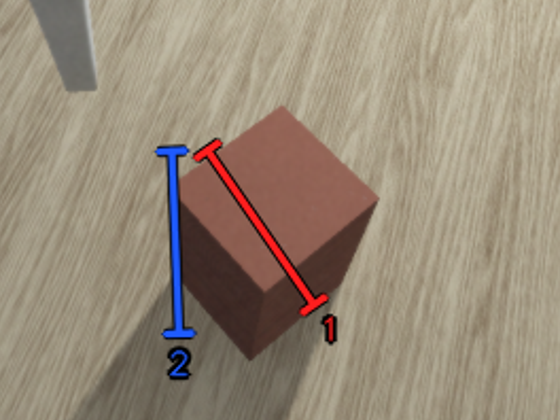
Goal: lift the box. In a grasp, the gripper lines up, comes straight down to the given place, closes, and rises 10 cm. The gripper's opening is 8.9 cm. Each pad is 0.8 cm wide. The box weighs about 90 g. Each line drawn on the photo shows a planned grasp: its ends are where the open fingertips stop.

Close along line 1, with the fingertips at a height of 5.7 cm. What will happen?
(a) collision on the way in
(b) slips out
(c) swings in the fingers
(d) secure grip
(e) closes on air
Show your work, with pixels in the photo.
Open fingertips: [207, 150] and [313, 304]
Way in: clear.
The fingers overlap it by 4.1 cm from their tips.
Width at the pads: 5.9 cm
Once gripped, the pads press on it about 10° from head-on.
Weight: about 90 g
Center of mass: [265, 240], 0.3 cm horizontally from the middle of where it's gripped
The pads can hold that.
Answer: d
